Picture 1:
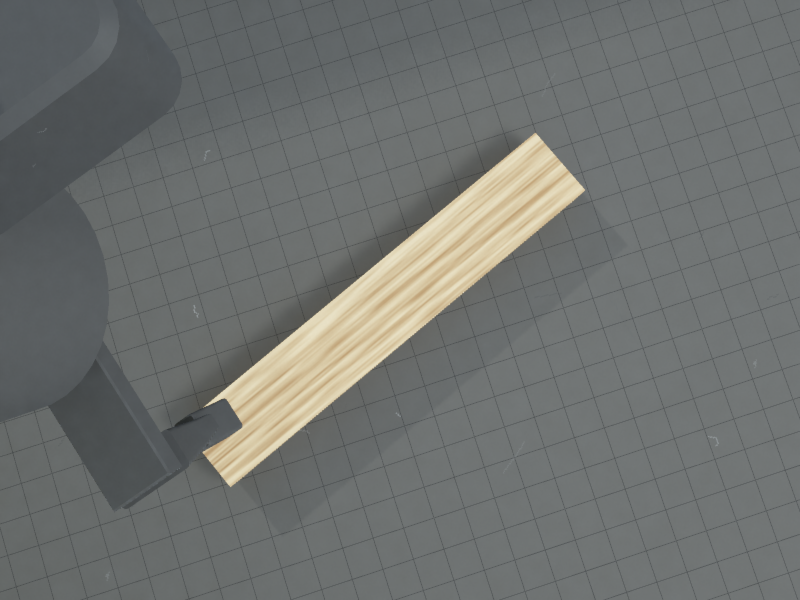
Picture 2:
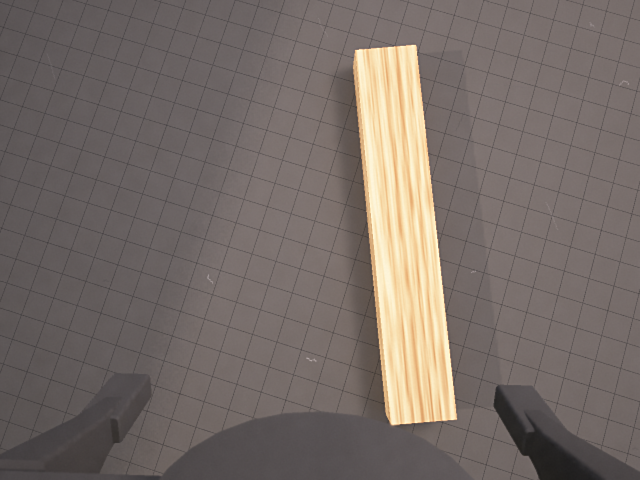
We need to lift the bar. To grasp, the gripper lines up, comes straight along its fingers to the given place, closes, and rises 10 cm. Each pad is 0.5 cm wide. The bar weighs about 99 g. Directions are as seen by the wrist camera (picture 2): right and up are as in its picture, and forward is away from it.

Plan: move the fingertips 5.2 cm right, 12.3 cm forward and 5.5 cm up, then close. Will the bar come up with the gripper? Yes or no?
No

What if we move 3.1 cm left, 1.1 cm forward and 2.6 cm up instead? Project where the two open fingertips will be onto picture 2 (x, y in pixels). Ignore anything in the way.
(67, 292) and (382, 301)

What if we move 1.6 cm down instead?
(151, 440) and (494, 451)

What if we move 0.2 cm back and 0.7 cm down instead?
(149, 413) and (496, 424)
